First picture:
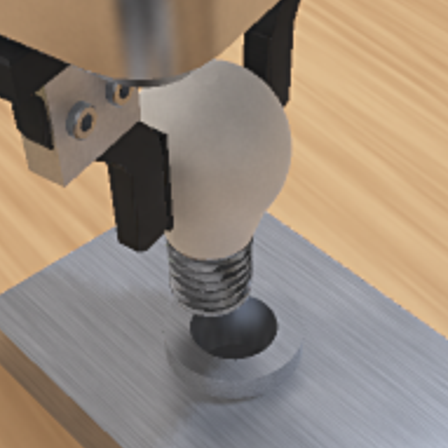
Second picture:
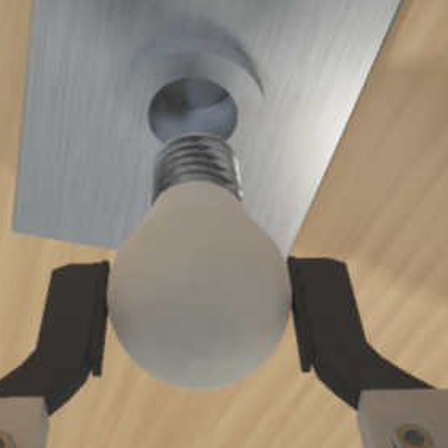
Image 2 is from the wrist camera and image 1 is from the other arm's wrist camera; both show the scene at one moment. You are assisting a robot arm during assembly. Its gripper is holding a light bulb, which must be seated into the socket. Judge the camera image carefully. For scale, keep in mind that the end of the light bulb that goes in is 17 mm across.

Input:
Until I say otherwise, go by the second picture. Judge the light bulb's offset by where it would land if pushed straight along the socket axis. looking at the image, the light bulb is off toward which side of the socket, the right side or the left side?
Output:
the right side
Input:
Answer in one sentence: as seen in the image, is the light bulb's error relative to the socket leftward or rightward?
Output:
Its error is rightward.
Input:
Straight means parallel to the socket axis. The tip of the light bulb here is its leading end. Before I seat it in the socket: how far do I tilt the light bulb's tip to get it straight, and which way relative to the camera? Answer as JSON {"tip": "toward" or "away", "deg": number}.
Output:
{"tip": "toward", "deg": 1.6}
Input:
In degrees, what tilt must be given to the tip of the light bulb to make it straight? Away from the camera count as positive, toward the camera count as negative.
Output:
-1.6°
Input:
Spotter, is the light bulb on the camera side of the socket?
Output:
No
